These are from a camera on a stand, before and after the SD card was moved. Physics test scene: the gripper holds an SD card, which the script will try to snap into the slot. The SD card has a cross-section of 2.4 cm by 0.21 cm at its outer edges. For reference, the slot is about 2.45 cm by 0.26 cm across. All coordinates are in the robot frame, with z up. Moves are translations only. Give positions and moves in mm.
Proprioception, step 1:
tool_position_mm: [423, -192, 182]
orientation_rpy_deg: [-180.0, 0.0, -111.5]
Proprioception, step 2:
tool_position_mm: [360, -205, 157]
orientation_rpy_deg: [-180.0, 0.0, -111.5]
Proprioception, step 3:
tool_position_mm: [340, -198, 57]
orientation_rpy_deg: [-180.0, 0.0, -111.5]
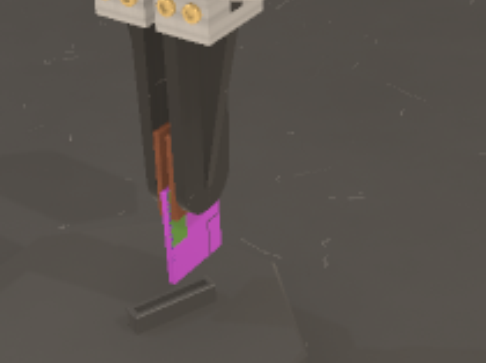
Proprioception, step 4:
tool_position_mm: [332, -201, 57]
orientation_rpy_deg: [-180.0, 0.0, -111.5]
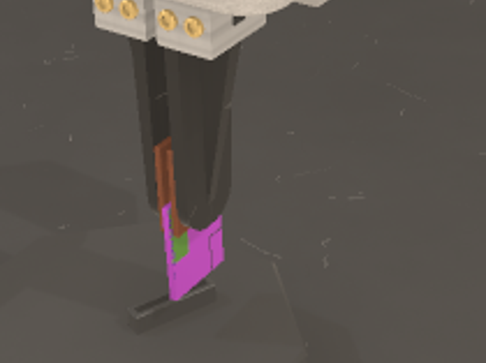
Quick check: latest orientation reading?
[-180.0, 0.0, -111.5]
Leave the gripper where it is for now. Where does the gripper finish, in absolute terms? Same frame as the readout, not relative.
[332, -201, 57]
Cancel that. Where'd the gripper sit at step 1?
[423, -192, 182]
